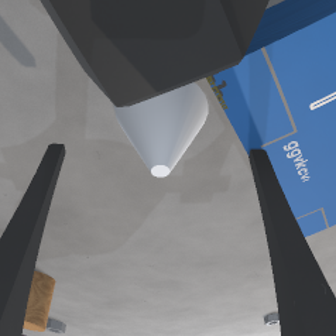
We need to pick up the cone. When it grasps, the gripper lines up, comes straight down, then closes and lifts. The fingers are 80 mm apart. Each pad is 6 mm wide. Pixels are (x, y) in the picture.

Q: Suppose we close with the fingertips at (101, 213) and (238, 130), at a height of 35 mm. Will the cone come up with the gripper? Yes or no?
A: No
